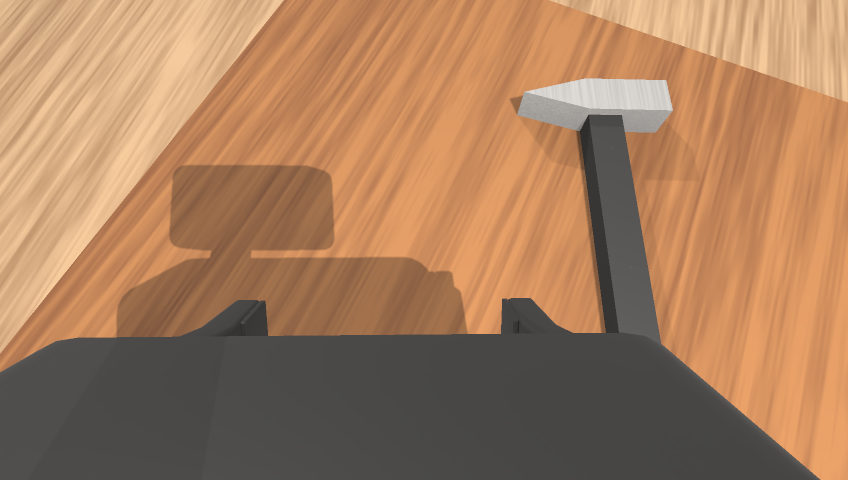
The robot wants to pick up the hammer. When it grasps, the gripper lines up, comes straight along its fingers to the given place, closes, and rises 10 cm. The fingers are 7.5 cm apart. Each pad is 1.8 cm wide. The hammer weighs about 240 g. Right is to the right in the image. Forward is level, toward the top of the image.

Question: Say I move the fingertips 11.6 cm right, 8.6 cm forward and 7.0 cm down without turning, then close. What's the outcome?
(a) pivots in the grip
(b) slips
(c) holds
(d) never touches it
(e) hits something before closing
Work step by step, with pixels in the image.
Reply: Open fingertips: [547, 193] and [688, 192]
Their height above the table: 1.0 cm
Way in: clear.
The fingers overlap it by 1.3 cm from their tips.
Width at the pads: 1.8 cm
Once gripped, the pads press on it head-on.
Weight: about 240 g
Center of mass: [606, 124]
The pads can hold that.
Answer: c
